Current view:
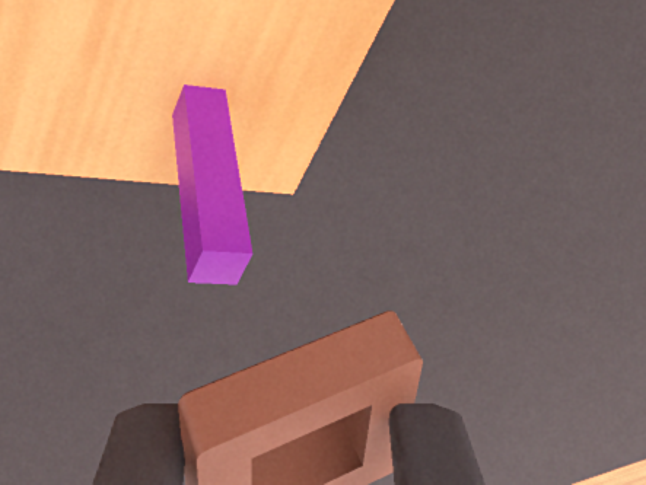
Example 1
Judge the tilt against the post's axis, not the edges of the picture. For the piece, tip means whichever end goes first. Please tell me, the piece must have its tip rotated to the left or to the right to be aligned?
To the right.

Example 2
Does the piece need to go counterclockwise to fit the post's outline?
No

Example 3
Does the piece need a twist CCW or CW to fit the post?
It needs an 18° twist CW.

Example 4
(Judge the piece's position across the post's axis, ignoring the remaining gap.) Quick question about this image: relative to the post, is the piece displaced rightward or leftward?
It's displaced rightward.

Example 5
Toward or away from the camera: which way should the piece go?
Toward the camera
